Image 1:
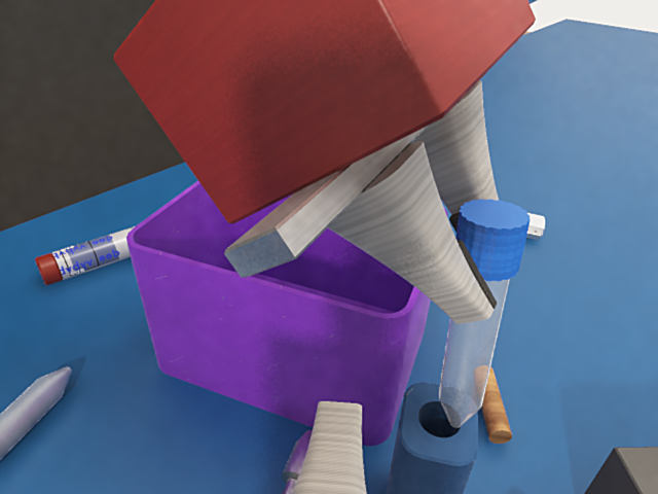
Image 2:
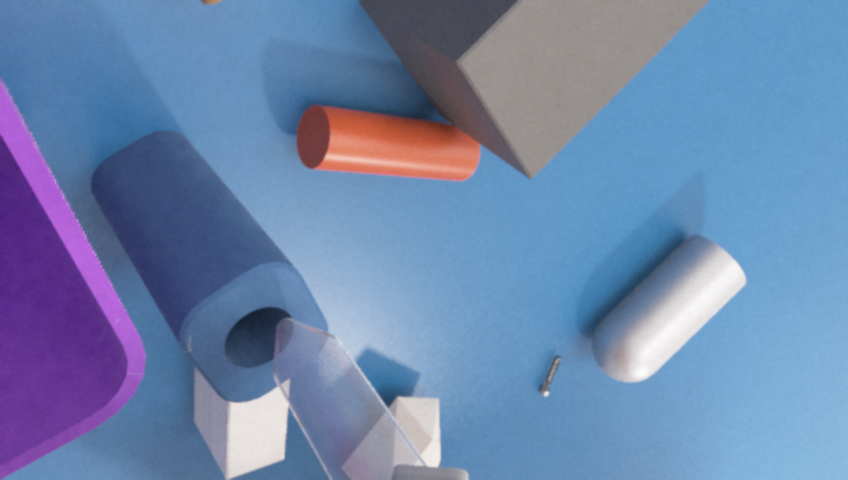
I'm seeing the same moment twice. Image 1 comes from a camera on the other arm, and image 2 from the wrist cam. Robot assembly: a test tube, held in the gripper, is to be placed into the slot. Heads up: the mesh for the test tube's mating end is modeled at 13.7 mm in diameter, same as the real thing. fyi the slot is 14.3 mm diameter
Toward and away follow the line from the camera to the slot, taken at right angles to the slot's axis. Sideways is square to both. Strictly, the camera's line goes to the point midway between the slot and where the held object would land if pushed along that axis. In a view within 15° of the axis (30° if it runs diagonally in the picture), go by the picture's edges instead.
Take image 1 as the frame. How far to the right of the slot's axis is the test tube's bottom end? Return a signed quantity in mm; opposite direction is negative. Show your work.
Tip at [455, 423], slot at [439, 418]
Gap along the axis ≈ 0.3 mm
Pushed straight in, it lands at [455, 424]
Its miss has a component of 16.7 px to the right
Scale that way ≈ 3.14 px/mm
Offset = 16.7 / 3.14 = 5.3 mm
=> 5.3
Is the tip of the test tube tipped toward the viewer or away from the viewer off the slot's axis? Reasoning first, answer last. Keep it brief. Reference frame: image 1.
Tip at [455, 423]
50 mm back along its center line: [478, 302]
If it were straight, that would be at [489, 312]
The difference has a component of 7.2 px away from the viewer
At about 2.28 px/mm, that's 7.2 / 2.28 = 3.2 mm
Its rear end leans asin(3.2 / 50) = 4° that way, so its tip points toward the viewer
=> toward
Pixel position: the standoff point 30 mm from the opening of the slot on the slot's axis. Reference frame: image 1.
[455, 357]
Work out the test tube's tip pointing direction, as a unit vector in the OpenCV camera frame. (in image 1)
[0.00, 0.86, 0.51]
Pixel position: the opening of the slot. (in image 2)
[259, 337]
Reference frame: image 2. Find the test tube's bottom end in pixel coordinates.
[285, 325]
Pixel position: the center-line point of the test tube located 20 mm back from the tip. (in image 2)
[325, 388]
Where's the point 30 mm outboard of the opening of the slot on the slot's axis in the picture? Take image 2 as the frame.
[333, 442]
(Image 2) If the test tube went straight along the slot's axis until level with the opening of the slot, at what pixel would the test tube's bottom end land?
[284, 324]
